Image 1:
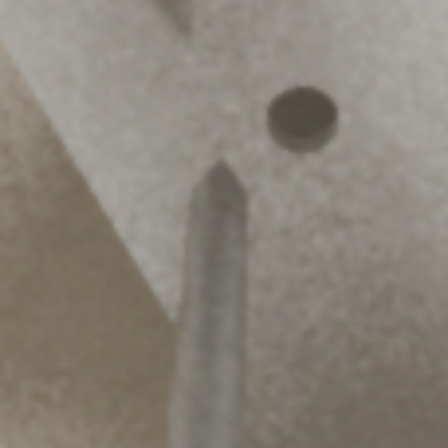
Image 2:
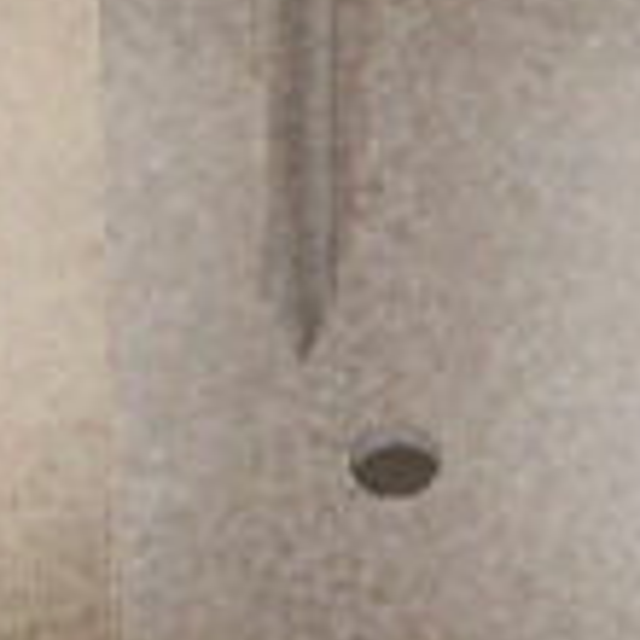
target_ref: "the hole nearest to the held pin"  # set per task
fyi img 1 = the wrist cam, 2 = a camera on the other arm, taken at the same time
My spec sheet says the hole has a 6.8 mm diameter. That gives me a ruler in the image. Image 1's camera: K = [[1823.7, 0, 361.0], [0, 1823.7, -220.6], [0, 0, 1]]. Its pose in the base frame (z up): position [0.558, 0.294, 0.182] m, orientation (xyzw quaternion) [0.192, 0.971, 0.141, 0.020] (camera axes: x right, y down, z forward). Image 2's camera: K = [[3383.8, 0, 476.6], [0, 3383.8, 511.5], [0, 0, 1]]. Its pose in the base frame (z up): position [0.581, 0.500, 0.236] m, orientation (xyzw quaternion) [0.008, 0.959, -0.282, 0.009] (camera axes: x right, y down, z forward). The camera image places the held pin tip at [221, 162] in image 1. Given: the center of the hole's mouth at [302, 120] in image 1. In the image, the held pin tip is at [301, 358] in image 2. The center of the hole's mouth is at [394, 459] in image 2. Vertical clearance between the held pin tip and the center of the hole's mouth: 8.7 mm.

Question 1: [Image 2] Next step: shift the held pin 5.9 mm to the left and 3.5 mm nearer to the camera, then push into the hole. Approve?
No. That move goes the wrong way. Swing the held pin's rear end 3 deg to the left, pivoting on its tip. Move the held pin 5.9 mm to the right and 3.5 mm nearer to the camera. Then guide it straight in.
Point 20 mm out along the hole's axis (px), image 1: [298, 234]
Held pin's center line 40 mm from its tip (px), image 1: [205, 426]
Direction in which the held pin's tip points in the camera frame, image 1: [-0.05, -0.23, 0.97]
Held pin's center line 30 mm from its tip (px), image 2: [295, 71]
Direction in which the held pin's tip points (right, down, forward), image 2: [-0.03, 0.57, 0.82]
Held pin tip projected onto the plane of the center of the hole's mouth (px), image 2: [309, 426]
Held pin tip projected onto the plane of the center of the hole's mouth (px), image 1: [227, 116]
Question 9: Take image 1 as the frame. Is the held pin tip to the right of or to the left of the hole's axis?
Left
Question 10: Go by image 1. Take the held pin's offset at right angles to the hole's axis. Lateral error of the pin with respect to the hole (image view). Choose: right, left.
Left
